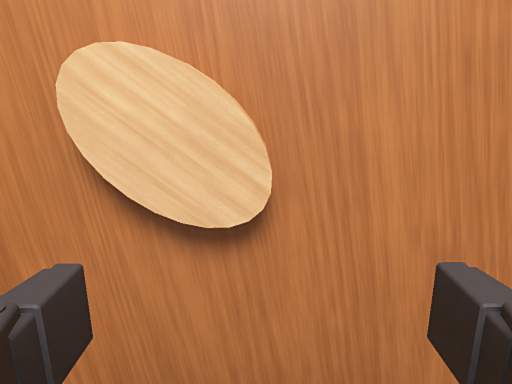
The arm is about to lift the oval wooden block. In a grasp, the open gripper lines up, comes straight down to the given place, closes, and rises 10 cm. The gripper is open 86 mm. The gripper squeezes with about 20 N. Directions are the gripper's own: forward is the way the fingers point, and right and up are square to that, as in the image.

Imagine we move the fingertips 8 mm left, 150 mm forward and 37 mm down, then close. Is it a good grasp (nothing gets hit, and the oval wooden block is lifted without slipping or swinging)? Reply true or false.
false
